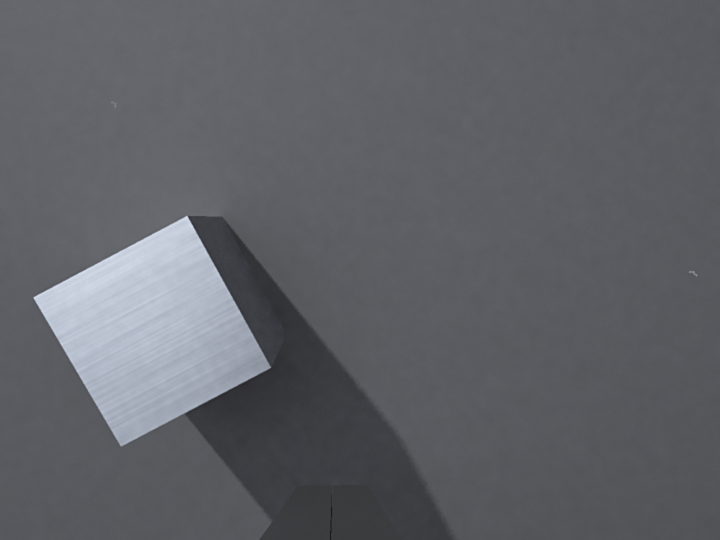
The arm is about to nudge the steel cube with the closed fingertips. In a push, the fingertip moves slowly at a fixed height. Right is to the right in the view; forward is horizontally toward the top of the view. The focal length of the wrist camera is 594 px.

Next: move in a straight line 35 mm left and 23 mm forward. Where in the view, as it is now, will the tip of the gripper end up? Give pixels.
(159, 388)

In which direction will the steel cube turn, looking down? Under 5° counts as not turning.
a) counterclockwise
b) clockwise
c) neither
b

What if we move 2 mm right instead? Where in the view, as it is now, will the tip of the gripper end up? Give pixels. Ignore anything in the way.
(342, 493)
